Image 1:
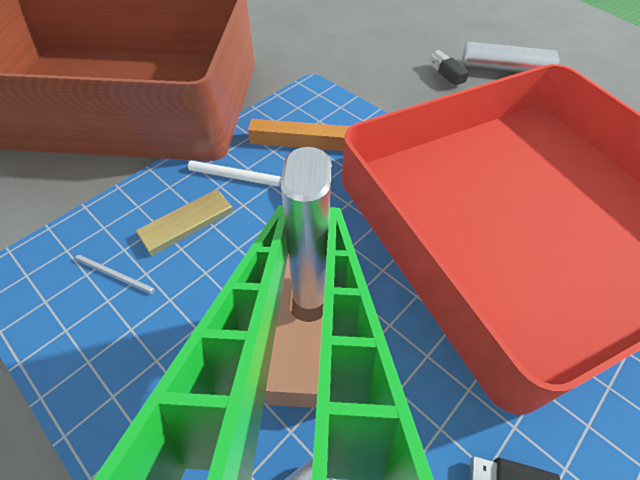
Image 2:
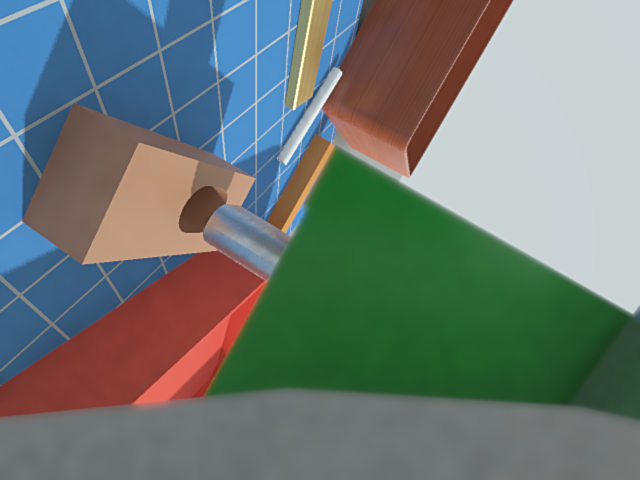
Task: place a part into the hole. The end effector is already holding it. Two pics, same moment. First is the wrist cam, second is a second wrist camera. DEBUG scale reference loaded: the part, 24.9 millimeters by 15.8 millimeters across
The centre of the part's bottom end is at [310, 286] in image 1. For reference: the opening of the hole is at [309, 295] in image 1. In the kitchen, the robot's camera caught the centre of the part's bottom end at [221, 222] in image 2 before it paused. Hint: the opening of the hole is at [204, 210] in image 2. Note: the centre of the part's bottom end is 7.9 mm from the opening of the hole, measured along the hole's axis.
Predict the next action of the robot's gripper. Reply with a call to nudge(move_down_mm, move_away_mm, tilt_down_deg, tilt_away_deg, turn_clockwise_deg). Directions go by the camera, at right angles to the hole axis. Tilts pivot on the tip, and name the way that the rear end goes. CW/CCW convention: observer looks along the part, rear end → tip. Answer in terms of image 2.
nudge(-0.4, -0.6, 0, 0, 0)
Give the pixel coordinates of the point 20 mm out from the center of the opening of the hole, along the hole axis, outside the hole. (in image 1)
[308, 274]
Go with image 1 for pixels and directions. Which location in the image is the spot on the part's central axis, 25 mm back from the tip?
[309, 257]
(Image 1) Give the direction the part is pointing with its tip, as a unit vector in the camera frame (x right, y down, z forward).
[0.00, 0.59, 0.81]
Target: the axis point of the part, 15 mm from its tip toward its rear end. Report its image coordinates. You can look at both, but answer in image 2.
[254, 242]
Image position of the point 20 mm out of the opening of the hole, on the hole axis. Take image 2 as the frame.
[248, 237]
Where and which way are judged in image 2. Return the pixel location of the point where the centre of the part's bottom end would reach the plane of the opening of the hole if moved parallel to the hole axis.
[204, 211]
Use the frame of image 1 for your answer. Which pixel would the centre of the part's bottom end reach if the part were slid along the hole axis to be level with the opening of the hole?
[310, 294]
